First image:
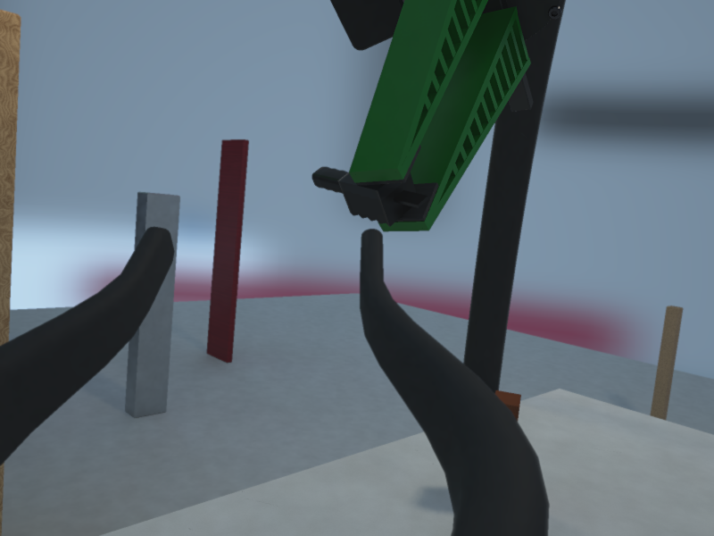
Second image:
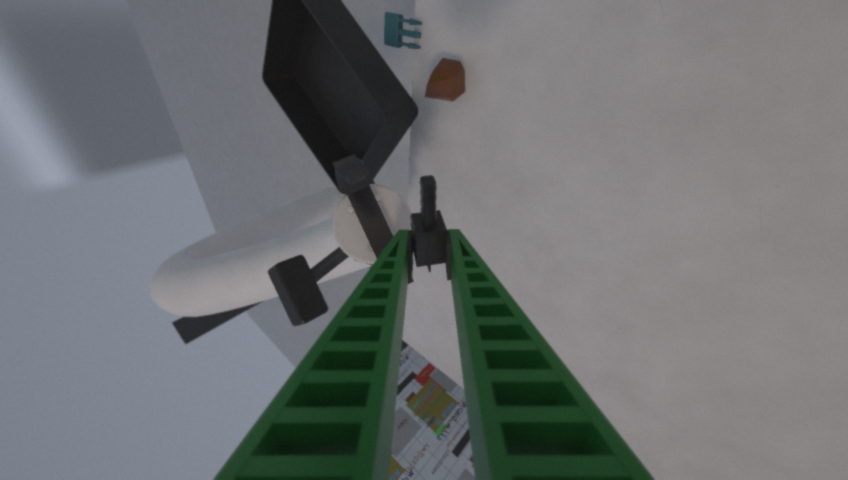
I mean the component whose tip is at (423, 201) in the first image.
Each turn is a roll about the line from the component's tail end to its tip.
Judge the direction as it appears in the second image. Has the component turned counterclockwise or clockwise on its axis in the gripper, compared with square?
counterclockwise

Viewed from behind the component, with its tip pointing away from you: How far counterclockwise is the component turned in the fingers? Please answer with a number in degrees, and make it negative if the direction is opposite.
10

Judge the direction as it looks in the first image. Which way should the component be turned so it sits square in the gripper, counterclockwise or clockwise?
counterclockwise
